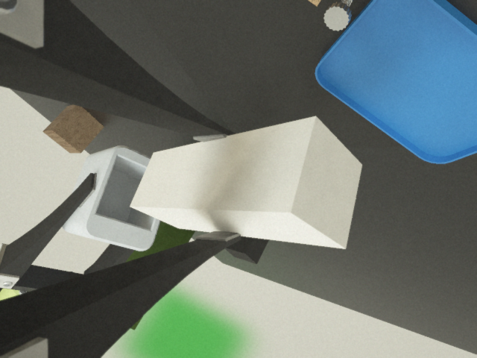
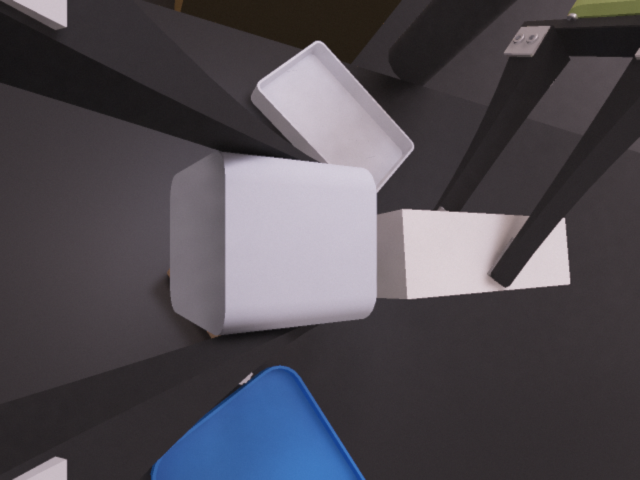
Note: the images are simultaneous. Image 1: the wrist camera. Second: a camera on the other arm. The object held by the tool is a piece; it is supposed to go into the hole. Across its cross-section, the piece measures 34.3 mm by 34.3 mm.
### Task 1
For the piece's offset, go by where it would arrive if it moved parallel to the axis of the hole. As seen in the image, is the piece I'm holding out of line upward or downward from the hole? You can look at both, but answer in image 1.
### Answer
upward
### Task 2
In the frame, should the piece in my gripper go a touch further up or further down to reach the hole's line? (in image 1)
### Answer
down
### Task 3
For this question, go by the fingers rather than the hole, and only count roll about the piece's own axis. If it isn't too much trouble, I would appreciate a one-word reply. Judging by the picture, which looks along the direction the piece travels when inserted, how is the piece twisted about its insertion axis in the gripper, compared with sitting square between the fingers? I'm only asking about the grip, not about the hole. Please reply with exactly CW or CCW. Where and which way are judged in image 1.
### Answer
CW
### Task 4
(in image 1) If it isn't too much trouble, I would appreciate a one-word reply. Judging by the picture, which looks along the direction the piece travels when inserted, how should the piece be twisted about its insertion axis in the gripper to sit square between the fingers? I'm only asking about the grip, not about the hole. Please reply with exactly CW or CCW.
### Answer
CCW
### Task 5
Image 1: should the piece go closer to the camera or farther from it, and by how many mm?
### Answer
closer to the camera, 6.5 mm
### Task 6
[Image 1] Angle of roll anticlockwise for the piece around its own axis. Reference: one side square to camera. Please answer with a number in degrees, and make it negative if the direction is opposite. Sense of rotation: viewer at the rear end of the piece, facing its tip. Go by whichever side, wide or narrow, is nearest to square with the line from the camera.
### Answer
-27
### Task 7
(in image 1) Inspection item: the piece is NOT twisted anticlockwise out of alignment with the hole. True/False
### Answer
True
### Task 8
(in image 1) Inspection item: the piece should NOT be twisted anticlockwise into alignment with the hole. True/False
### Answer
False
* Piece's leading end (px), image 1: (166,191)
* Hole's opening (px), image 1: (135,194)
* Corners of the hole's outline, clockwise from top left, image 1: (118,155), (168,177), (151,230), (96,213)
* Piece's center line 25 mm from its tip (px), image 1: (189,190)
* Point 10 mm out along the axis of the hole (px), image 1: (142,193)
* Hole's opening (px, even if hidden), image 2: (321,242)
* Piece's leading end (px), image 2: (376,256)
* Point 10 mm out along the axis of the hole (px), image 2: (343,242)
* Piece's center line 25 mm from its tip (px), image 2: (420,255)
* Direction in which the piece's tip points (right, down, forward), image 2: [-0.85, 0.00, -0.52]
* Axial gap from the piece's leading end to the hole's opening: 0.0287 m
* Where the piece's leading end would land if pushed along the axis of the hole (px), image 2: (317,257)
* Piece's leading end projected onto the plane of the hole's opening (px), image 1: (144,192)
